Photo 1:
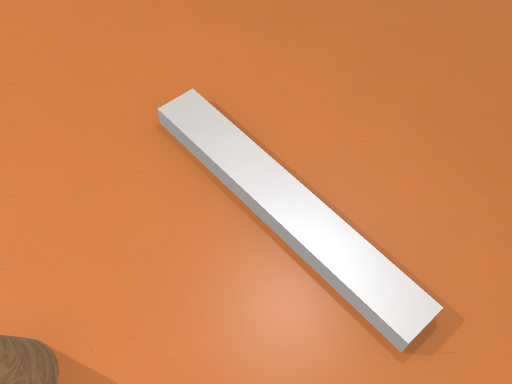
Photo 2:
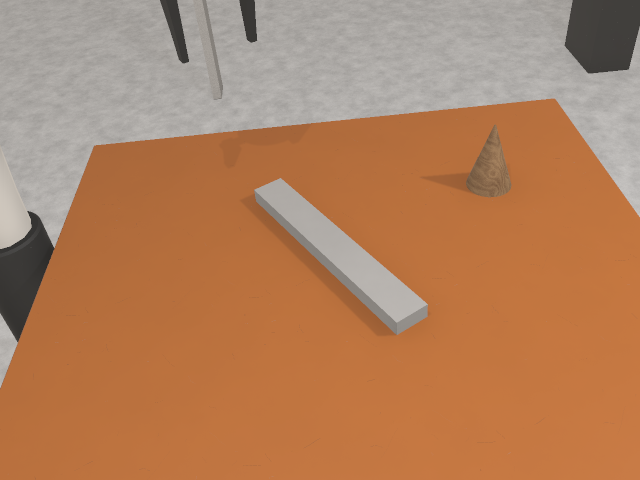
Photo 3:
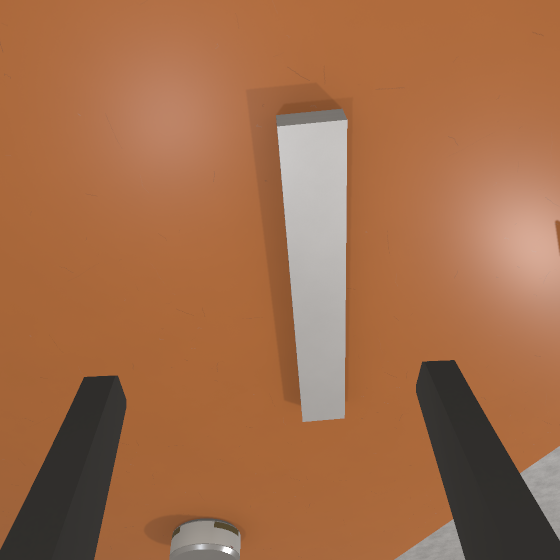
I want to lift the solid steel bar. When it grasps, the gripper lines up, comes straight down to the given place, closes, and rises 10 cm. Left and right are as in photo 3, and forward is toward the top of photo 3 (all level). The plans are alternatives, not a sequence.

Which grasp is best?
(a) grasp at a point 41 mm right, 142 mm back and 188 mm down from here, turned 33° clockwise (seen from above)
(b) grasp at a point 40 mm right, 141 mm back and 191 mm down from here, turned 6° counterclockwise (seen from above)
(b)

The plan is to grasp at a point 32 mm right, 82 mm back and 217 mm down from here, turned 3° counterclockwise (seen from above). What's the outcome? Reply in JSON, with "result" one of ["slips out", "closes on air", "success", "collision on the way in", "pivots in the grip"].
{"result": "collision on the way in"}

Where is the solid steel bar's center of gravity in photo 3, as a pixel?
(318, 300)
